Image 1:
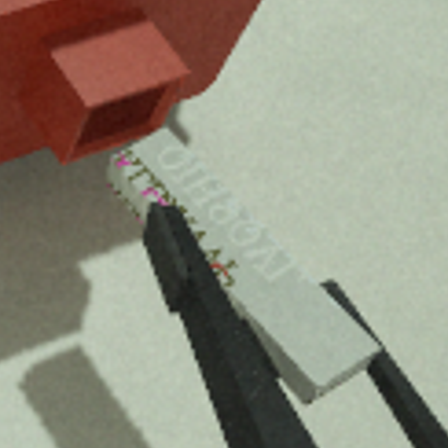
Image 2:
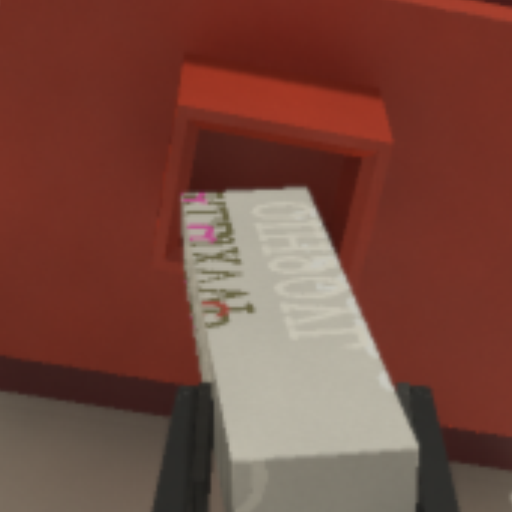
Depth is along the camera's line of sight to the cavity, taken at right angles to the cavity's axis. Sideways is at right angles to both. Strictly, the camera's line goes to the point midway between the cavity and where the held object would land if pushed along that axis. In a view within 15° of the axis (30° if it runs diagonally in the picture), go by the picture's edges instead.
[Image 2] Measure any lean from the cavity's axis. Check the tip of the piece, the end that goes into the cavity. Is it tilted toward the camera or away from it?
Away from it
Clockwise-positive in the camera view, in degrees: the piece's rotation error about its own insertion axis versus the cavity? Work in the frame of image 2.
-11°
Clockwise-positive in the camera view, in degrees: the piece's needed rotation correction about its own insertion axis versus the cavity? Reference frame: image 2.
11°
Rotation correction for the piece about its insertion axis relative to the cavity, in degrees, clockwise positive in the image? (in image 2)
+11
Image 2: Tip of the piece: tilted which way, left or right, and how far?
6° to the left
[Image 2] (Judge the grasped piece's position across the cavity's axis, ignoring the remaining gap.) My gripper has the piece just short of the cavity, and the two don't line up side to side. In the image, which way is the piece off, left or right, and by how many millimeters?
Left, 4 mm
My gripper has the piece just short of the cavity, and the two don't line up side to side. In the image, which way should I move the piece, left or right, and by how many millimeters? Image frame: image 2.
Right, 4 mm
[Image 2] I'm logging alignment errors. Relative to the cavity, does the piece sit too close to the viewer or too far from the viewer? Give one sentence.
It sits too close to the viewer.
